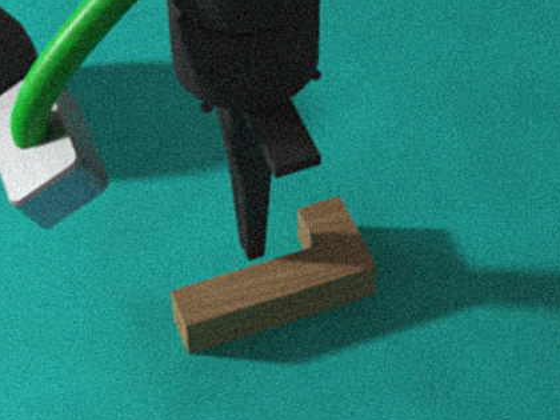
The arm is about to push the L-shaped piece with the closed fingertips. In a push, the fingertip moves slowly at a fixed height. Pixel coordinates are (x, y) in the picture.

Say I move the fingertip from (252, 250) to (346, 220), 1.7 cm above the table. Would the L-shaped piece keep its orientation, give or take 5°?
No.
